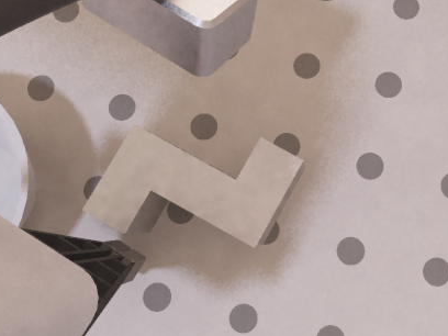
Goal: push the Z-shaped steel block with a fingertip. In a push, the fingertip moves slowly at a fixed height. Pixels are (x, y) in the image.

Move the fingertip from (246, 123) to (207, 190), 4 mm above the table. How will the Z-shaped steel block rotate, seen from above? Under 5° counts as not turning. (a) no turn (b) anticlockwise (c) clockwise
a
